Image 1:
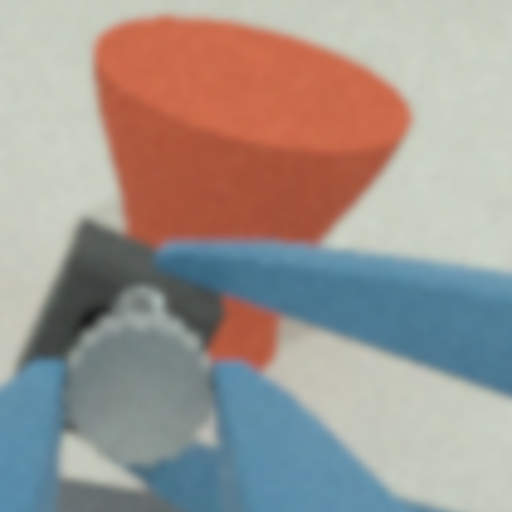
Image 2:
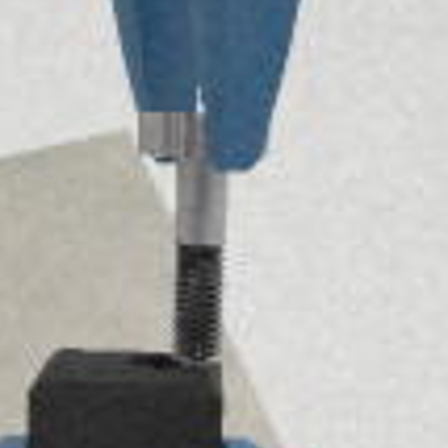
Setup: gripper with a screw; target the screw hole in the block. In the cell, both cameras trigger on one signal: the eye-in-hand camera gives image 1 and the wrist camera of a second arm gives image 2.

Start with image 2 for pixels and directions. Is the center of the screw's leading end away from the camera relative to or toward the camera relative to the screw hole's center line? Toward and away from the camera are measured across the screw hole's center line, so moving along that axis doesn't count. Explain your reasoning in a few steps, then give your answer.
Image 2: tip at [196, 359], screw hole at [156, 361]
Image 1: tip at [141, 311], screw hole at [103, 334]
Let g be the gap along the axis, d the offset away from image 2's camera, and s the offset to the right in image 2
s ≈ 6.1 mm
In image 2 it looks 0.5 mm out along the axis: 0.98 g + 0.22 d = 0.5
In image 1 it looks 5.4 mm across the axis (right is positive): -0.95 d + 0.32 s = 5.4
Solving: g = 1.3 mm, d = -3.6 mm
Answer: toward

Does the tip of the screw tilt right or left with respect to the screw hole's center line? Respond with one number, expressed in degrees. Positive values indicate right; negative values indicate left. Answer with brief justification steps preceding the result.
Tip at [196, 359]
30 mm back along its center line: [202, 160]
If it were straight, that would be at [203, 160]
The difference has a component of 0.9 px left
At about 6.85 px/mm, that's 0.9 / 6.85 = 0.1 mm
Its back end leans asin(0.1 / 30) = 0° that way
Answer: 0

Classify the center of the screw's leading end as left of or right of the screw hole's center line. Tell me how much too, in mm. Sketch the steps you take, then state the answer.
Tip at [196, 359], screw hole at [156, 361]
Gap along the axis ≈ 1.4 mm
Pushed straight in, it lands at [196, 368]
Its miss has a component of 39.9 px right
Scale that way ≈ 6.51 px/mm
Offset = 39.9 / 6.51 = 6.1 mm
Answer: right, 6.1 mm
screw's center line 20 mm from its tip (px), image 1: [140, 353]
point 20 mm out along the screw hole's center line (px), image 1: [99, 378]
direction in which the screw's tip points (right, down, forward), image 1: [-0.04, -0.29, 0.96]
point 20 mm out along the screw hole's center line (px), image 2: [159, 233]
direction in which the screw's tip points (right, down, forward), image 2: [-0.02, 0.97, 0.22]
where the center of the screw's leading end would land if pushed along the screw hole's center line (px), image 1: [141, 308]
